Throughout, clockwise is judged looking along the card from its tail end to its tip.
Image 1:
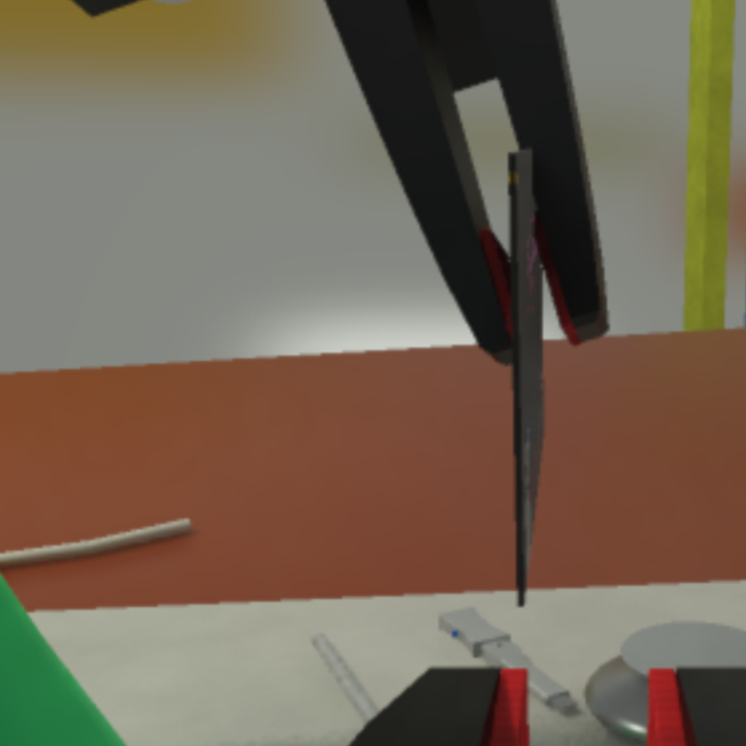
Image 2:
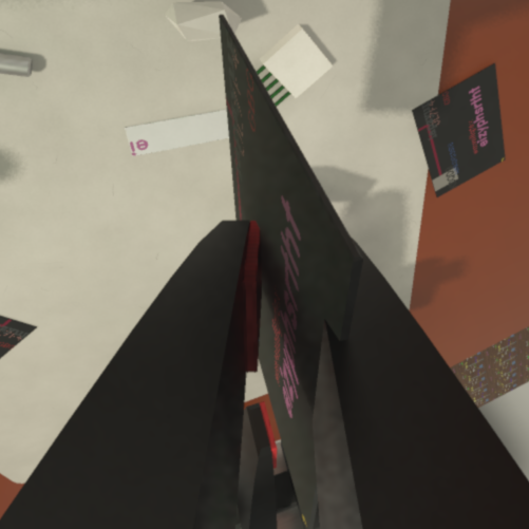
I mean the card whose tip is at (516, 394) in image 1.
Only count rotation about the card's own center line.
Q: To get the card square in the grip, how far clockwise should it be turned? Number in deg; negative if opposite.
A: 17

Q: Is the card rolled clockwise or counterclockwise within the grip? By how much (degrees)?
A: Counterclockwise, 17°

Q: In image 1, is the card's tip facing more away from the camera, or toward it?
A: Toward
